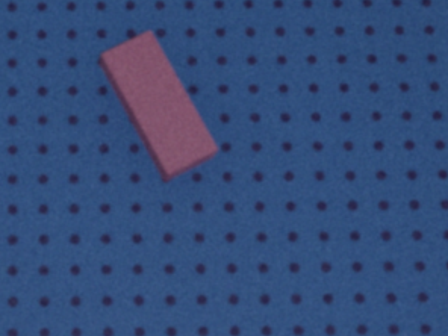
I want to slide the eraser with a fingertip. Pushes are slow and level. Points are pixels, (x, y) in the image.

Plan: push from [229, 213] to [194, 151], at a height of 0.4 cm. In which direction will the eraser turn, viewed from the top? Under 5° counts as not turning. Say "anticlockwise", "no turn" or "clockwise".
no turn
